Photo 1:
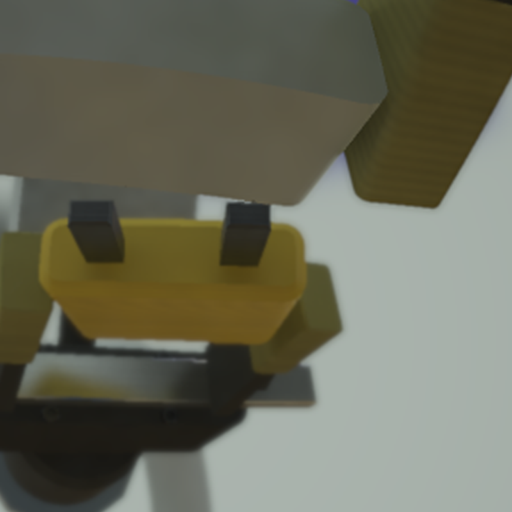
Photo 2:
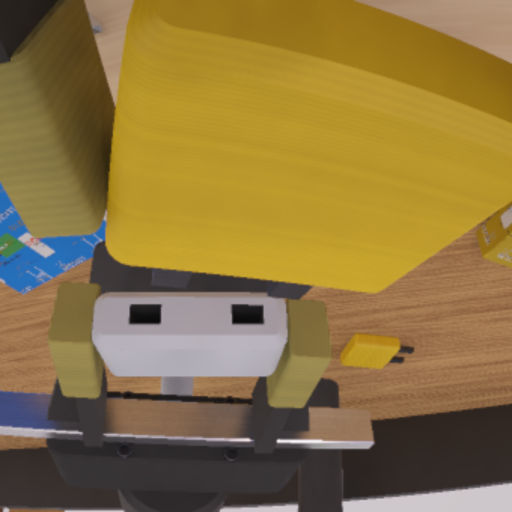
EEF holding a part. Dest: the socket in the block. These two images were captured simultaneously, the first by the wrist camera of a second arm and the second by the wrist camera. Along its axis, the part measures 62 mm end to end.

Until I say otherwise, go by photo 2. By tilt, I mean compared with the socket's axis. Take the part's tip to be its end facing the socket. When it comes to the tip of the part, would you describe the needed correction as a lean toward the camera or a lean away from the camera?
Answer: Toward
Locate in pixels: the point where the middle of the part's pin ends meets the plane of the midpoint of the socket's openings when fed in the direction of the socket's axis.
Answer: (224, 314)
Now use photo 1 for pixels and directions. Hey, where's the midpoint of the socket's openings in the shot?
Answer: (138, 150)
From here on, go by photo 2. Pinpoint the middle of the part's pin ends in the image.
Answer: (226, 283)
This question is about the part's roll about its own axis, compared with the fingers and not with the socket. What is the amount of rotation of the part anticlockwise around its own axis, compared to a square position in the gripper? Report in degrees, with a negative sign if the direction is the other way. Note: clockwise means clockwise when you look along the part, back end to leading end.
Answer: 3
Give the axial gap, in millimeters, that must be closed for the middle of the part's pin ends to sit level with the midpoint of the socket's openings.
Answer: 14.8 mm
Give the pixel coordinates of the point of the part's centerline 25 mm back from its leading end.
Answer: (266, 222)
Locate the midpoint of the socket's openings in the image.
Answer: (196, 314)
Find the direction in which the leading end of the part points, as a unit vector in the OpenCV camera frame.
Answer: [-0.36, 0.22, 0.91]
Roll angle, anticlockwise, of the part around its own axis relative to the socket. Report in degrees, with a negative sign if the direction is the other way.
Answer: -1
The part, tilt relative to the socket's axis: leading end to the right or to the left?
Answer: Left
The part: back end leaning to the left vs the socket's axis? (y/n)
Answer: No
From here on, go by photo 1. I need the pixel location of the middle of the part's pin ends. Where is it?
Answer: (168, 212)
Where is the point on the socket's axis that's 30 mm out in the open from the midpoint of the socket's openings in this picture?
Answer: (114, 251)
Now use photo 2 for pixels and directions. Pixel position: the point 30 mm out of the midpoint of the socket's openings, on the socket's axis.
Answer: (192, 240)
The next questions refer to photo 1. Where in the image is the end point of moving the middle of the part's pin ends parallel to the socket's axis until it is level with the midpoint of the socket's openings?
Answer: (190, 156)
